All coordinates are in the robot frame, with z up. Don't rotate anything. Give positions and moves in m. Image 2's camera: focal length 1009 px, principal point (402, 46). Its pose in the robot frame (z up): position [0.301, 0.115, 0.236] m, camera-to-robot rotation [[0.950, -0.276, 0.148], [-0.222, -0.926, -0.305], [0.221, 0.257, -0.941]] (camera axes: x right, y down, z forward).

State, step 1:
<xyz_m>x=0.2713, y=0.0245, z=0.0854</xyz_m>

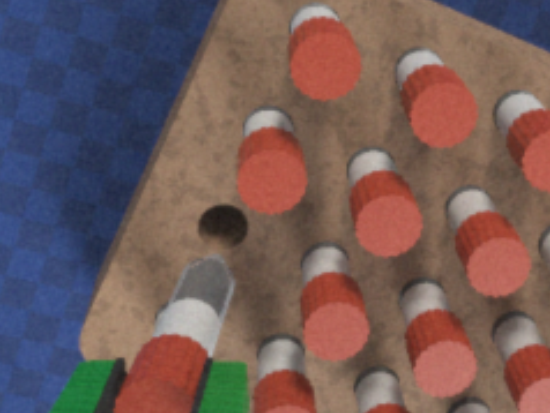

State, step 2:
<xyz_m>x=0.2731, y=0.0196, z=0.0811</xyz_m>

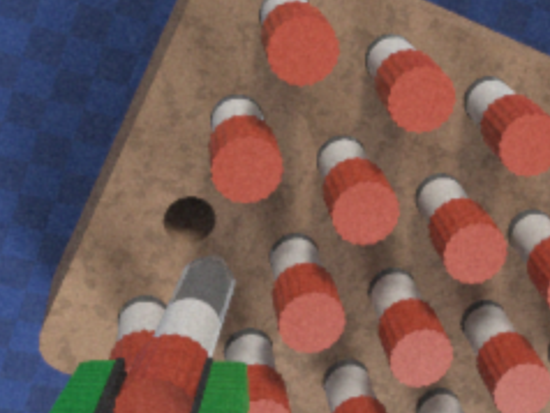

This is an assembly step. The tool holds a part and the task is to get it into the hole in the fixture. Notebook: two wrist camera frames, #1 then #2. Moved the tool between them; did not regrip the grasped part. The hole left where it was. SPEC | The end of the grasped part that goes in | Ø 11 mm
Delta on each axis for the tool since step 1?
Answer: x=0.0018, y=-0.0049, z=-0.0043
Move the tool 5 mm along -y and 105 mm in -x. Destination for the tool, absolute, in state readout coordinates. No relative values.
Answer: x=0.1681, y=0.0146, z=0.0811
